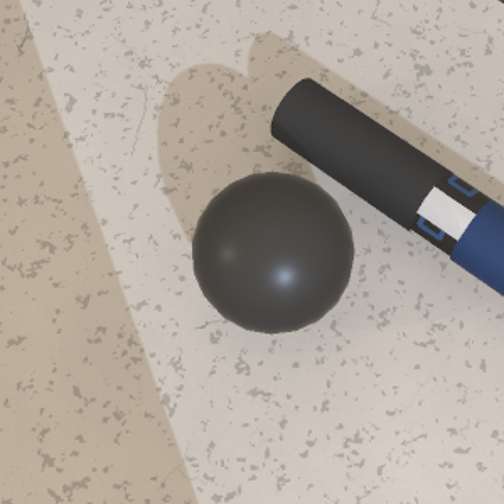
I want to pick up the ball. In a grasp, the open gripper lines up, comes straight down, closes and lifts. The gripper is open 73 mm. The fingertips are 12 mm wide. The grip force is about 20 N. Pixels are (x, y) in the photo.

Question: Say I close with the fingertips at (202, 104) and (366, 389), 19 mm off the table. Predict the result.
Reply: It's held firmly, and lifts cleanly.
